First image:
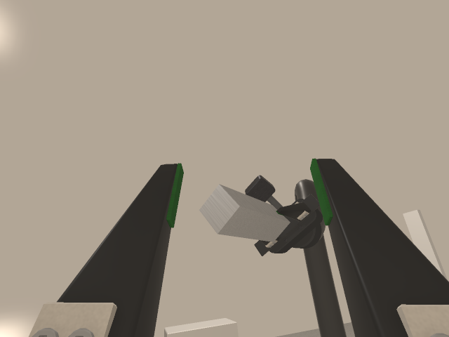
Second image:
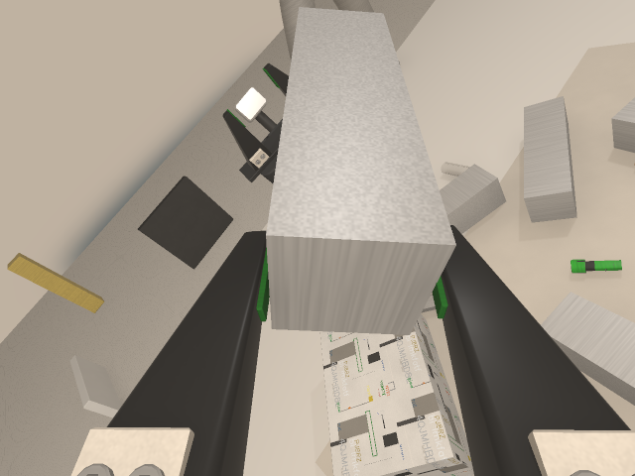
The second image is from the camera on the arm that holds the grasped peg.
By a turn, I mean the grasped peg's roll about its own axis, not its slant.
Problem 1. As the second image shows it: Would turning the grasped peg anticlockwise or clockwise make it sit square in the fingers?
anticlockwise

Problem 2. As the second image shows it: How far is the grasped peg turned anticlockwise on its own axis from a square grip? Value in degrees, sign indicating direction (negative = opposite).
-8

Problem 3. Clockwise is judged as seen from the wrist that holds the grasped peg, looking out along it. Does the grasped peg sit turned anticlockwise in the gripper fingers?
no
